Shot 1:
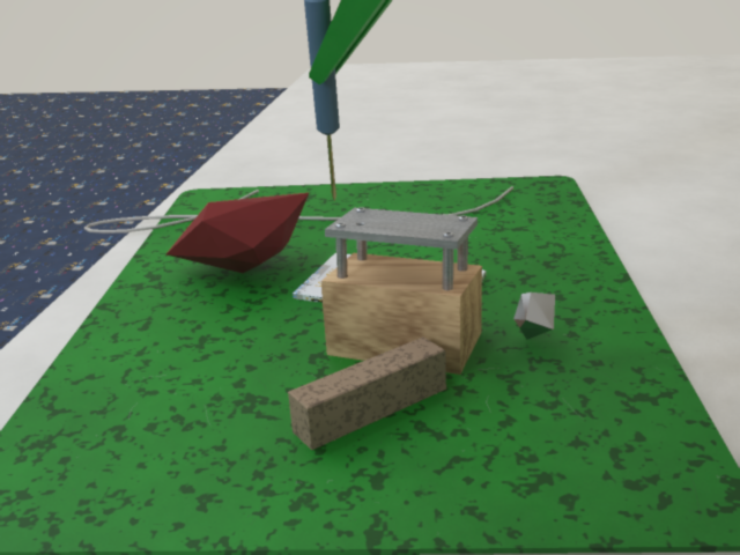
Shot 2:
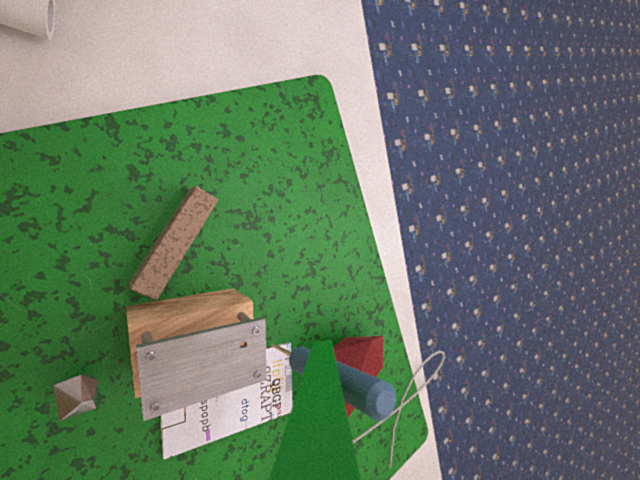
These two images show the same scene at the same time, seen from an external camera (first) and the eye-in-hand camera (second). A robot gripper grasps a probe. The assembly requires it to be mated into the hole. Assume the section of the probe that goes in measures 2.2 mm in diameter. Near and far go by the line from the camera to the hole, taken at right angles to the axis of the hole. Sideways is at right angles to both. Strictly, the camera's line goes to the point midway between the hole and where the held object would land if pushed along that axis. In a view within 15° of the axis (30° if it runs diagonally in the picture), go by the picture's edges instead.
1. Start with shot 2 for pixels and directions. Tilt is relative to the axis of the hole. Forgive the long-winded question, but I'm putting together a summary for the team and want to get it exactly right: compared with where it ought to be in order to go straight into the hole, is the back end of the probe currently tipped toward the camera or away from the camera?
Toward
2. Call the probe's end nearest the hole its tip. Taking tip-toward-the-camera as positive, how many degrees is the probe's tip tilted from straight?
-14.8 degrees
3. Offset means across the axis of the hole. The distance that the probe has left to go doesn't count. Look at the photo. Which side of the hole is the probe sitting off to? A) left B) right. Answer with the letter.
B
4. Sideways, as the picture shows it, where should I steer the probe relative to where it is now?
Further left
